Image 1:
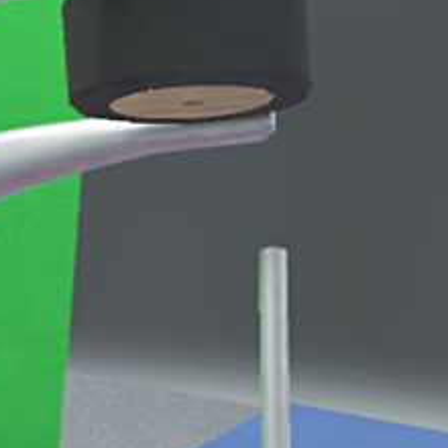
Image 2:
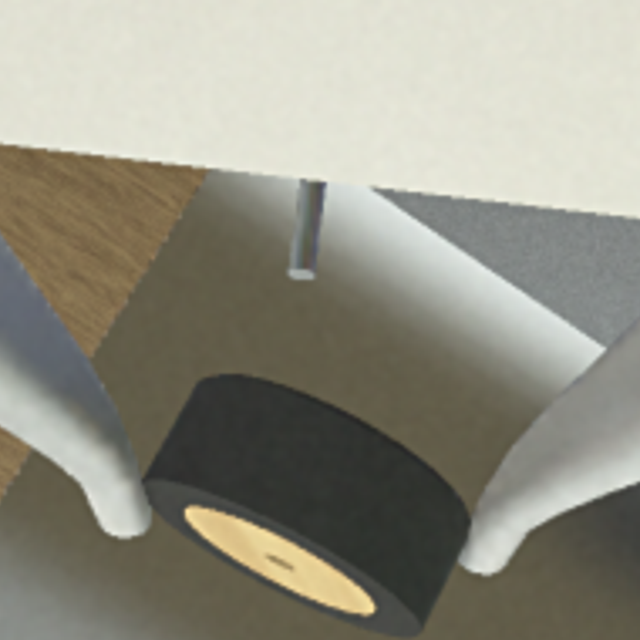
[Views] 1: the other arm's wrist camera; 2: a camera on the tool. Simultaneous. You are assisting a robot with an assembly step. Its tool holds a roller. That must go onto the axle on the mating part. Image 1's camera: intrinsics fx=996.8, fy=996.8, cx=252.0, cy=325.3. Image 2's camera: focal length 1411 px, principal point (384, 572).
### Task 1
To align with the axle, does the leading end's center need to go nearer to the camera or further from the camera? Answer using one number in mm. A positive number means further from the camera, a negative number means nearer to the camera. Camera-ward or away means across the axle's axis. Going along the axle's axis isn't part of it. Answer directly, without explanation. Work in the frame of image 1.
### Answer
-8.3
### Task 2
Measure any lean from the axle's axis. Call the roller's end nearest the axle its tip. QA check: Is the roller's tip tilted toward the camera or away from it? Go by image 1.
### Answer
The tip is tilted 20° away from the camera.
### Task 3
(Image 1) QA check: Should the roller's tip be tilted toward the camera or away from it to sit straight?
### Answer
The tip should be tilted 20° toward the camera.
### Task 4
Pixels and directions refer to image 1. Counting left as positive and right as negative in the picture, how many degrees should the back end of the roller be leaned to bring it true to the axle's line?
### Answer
-4°
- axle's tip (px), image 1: (272, 252)
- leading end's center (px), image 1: (192, 103)
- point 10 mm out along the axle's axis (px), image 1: (271, 173)
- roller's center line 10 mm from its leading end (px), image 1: (186, 25)
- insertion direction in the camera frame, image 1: [0.01, 0.95, -0.31]
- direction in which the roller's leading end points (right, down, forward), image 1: [0.07, 1.00, 0.03]
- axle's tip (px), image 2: (301, 274)
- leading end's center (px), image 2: (335, 456)
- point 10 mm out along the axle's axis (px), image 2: (290, 357)
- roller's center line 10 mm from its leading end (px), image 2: (290, 541)
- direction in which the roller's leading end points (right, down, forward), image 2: [0.44, -0.87, 0.22]
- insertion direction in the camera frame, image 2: [0.11, -0.97, 0.21]
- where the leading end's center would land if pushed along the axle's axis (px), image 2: (361, 238)
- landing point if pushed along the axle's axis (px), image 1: (190, 278)
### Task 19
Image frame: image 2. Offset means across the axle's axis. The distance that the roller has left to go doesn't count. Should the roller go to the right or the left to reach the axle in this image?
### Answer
The left
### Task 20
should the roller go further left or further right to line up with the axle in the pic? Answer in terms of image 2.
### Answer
further left
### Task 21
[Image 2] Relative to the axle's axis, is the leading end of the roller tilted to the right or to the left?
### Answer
right
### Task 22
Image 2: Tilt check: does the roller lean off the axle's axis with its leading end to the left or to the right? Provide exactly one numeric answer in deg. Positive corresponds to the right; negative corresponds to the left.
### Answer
20
